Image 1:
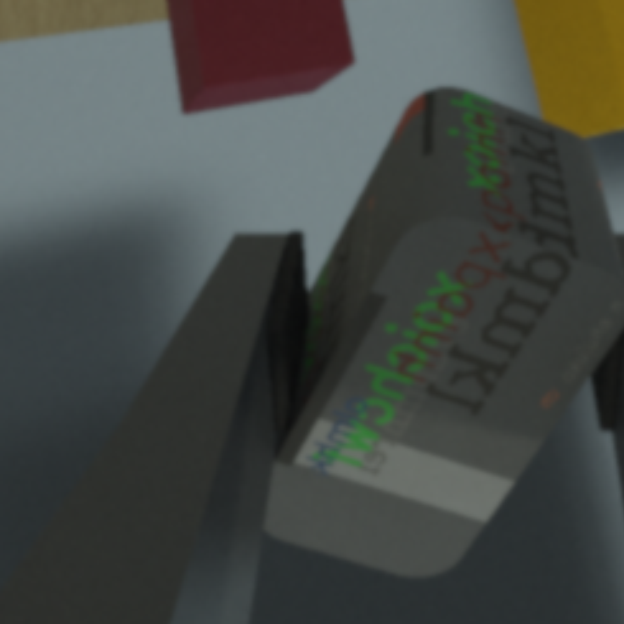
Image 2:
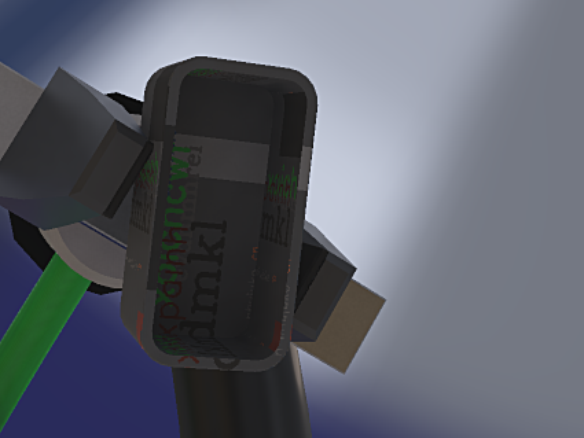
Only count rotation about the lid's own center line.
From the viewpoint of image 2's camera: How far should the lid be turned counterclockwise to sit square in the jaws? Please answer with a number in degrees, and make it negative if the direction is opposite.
-25

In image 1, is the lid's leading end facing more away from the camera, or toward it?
away

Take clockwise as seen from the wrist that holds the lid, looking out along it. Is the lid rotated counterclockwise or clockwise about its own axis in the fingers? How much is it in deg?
clockwise, 25°
